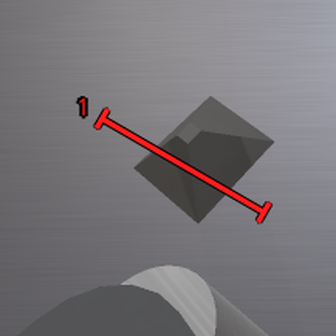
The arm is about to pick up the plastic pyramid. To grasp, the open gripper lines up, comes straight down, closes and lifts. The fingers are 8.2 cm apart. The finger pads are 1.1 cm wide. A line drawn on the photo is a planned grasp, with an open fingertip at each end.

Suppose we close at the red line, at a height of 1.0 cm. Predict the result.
It slips out of the fingers as they lift.
